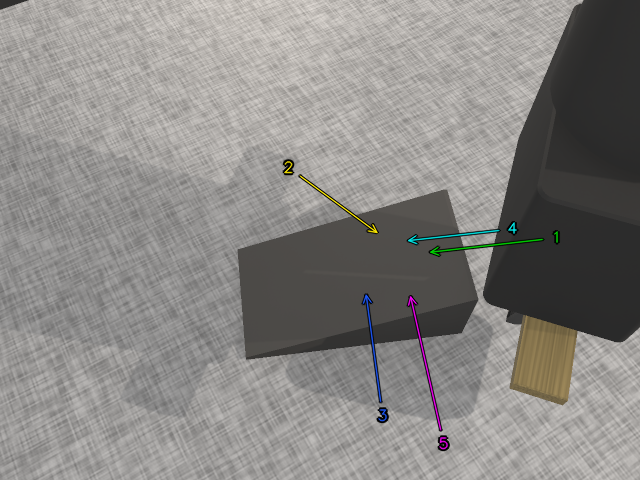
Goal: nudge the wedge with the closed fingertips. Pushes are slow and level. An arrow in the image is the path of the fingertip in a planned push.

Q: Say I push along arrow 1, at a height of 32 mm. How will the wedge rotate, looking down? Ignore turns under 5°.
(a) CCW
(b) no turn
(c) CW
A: b
